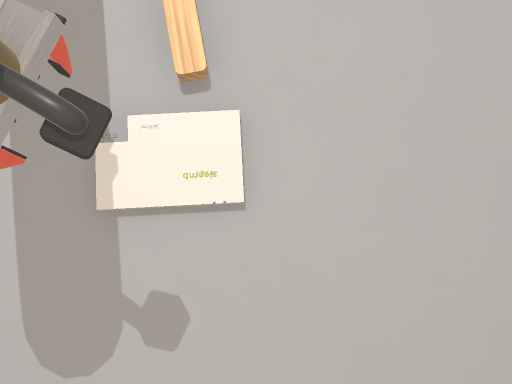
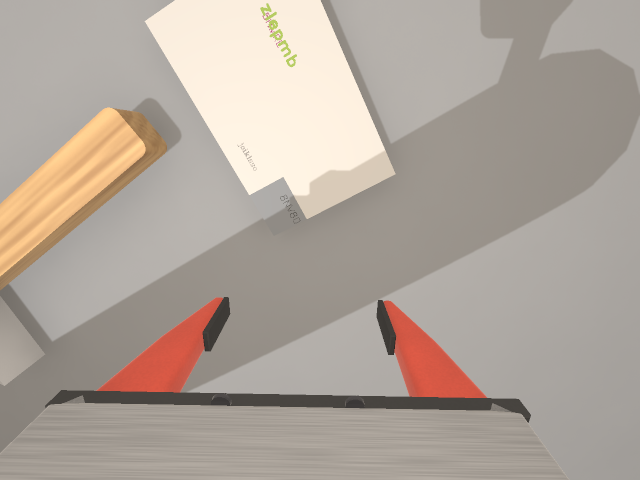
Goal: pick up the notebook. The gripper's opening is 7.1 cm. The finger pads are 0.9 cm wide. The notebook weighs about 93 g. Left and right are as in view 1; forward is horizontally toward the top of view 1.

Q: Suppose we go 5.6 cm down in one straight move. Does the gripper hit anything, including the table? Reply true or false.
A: false
